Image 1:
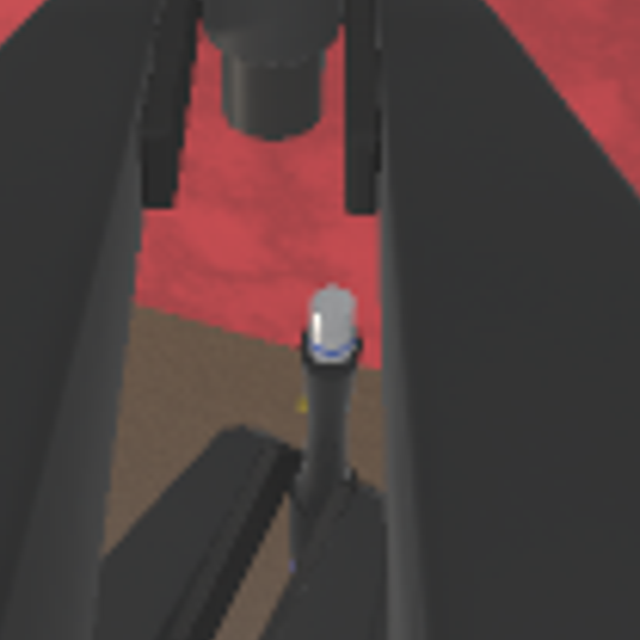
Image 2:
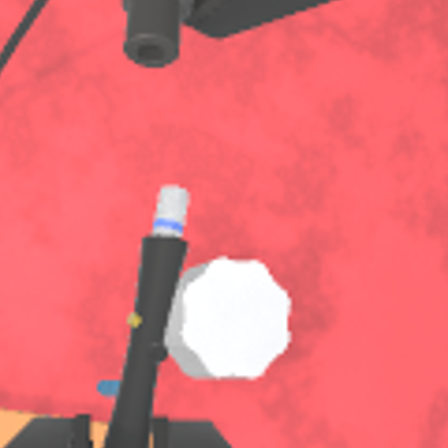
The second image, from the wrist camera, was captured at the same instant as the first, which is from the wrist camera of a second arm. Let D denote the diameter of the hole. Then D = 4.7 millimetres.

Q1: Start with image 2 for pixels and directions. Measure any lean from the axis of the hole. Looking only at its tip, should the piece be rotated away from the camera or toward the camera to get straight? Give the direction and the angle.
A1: Away from the camera, 7.2°
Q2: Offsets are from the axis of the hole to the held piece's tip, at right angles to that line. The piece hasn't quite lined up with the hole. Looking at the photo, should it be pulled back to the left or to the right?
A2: It should be pulled back to the left.
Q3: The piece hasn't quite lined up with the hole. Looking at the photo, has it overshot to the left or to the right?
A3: It has overshot to the right.
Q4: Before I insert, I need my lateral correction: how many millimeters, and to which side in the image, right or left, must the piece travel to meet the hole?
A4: 5.8 mm, left
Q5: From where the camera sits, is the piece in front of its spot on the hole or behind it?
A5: behind
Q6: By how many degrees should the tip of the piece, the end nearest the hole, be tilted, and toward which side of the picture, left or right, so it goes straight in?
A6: 5.4° to the left
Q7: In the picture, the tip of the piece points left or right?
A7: right
